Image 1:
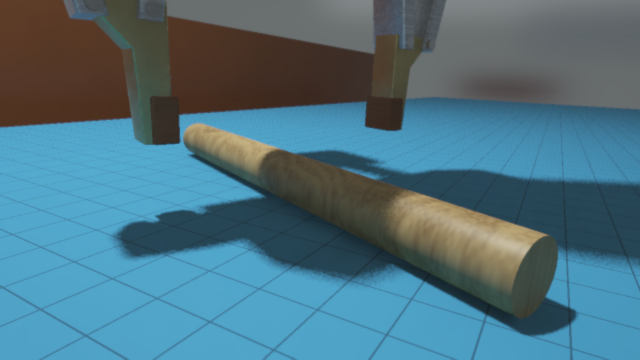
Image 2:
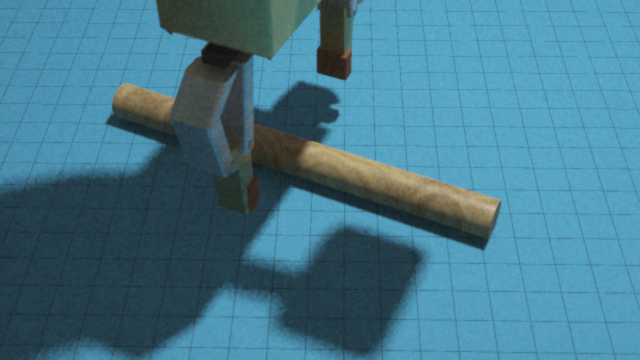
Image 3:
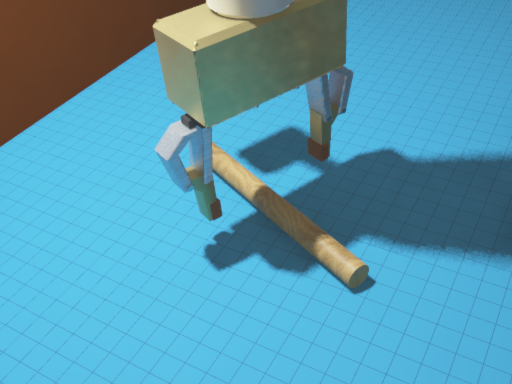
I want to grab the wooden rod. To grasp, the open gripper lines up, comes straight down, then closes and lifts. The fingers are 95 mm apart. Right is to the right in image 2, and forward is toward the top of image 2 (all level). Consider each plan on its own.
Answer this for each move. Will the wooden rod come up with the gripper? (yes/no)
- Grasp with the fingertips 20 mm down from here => yes
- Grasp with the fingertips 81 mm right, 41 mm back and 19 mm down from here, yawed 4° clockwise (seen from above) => yes
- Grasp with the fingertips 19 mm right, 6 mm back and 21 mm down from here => yes
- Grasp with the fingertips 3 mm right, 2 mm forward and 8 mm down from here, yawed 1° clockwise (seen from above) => no
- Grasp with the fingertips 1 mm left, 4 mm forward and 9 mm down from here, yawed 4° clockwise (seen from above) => no
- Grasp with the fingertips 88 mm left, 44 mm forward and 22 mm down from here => yes
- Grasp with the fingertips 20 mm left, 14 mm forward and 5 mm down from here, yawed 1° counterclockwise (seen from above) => no
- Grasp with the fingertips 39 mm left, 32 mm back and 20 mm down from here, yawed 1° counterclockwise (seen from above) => no
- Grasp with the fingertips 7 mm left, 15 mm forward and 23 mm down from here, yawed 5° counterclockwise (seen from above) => yes
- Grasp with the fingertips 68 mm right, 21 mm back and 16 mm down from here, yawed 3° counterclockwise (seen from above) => yes
